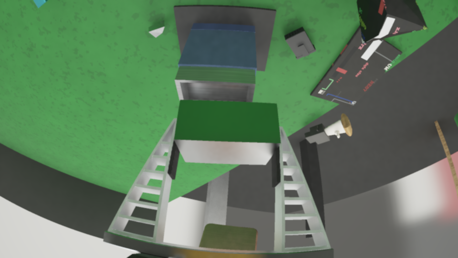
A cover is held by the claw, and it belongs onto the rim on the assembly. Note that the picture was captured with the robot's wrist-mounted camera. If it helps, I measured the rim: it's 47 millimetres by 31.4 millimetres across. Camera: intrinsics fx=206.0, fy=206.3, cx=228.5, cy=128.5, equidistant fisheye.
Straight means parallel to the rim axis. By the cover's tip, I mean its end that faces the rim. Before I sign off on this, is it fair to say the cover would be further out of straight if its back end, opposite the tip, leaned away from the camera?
Yes

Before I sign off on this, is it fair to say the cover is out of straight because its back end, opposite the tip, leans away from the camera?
Yes

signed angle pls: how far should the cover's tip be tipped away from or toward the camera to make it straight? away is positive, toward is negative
+6°

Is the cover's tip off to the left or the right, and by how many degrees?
The left, 3°

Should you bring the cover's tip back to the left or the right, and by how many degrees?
The right, 3°

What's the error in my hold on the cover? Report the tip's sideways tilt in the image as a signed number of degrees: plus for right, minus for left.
-3°

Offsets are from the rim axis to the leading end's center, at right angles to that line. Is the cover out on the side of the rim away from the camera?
Yes

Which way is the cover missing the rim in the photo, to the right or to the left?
It's missing it to the right.

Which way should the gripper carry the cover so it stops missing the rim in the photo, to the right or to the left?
It should carry it to the left.
